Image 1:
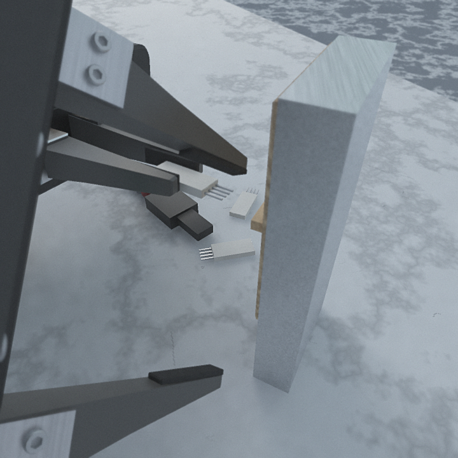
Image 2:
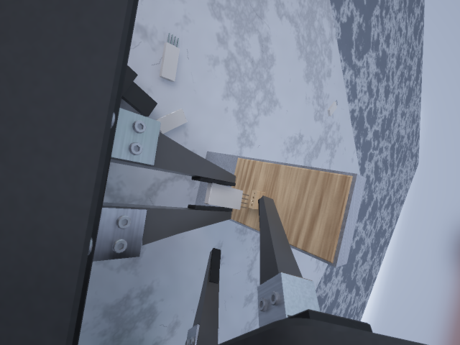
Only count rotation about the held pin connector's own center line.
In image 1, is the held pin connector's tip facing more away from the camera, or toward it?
Toward
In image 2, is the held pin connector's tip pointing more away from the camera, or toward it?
Away
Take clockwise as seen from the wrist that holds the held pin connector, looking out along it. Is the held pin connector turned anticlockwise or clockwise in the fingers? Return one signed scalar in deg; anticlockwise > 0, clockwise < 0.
0
